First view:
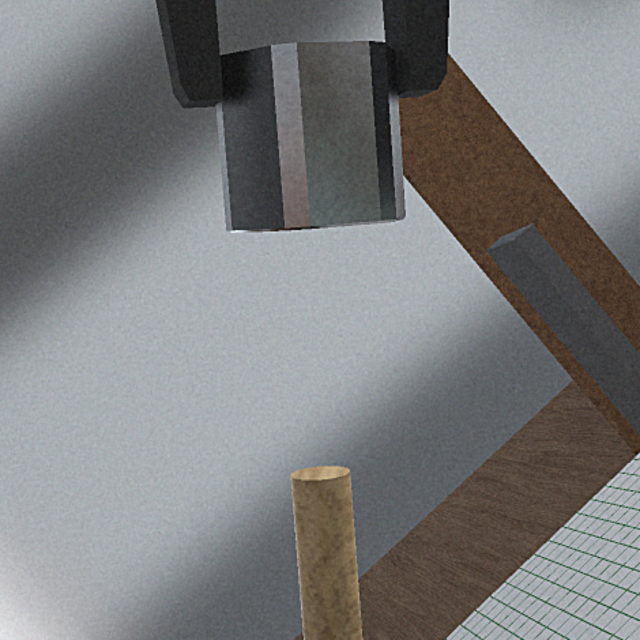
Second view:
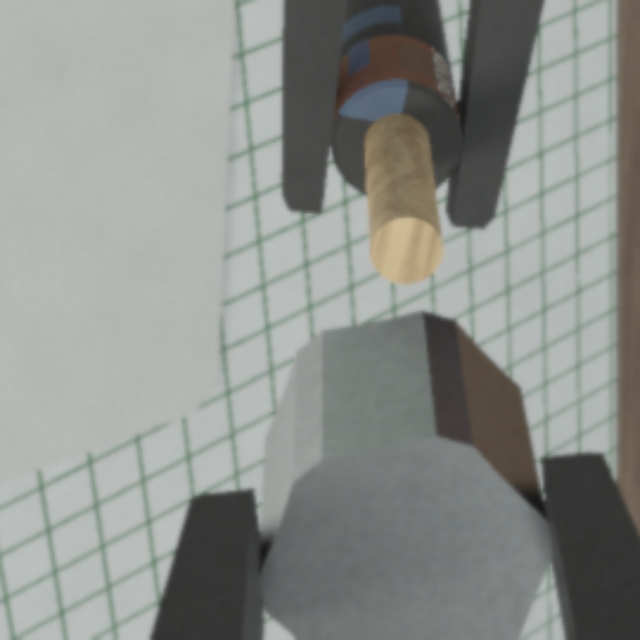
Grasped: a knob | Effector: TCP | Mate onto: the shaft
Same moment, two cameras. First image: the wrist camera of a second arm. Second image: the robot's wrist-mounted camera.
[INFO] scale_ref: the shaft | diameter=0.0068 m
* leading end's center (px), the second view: (396, 426)
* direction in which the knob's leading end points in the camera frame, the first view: [0.07, 0.99, 0.12]
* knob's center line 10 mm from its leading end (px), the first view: (311, 136)
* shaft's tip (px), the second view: (406, 250)
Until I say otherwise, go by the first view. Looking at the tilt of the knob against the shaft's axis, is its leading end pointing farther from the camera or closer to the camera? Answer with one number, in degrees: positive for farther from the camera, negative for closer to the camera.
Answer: 1
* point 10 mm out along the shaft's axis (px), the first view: (313, 386)
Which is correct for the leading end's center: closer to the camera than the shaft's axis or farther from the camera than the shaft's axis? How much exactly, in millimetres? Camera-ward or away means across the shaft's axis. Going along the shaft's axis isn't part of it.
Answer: 1.6 mm farther
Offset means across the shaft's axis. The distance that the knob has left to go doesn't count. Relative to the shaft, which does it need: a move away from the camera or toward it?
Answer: toward
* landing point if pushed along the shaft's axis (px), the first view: (335, 468)
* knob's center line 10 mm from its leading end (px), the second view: (401, 496)
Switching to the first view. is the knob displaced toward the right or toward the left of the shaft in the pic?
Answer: toward the right
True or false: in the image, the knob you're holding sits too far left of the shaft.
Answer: False
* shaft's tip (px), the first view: (320, 472)
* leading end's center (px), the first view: (317, 226)
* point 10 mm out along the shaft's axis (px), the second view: (411, 302)
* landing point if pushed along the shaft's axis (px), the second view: (385, 264)
